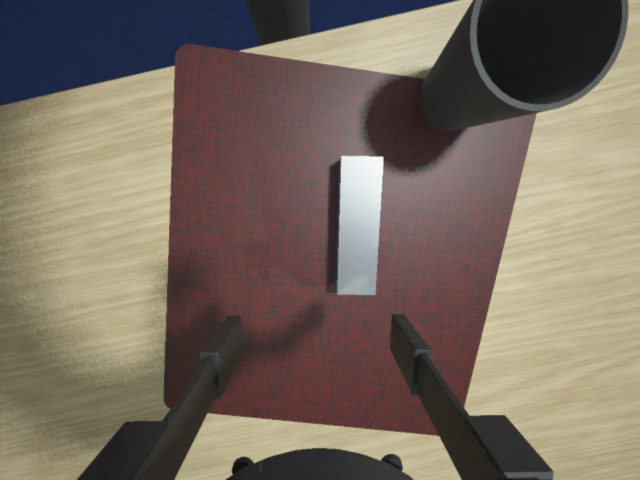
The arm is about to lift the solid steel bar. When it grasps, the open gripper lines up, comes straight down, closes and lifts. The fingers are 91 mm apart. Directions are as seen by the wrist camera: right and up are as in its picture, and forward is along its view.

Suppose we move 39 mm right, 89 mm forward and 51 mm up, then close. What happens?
It's held firmly, and lifts cleanly.

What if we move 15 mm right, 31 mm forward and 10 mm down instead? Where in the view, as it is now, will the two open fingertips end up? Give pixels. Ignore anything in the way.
(275, 332) and (399, 330)

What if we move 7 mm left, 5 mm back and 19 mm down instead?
(226, 370) and (380, 368)

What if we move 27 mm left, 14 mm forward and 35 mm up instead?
(207, 274) and (344, 273)

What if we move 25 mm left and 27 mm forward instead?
(218, 320) and (345, 319)
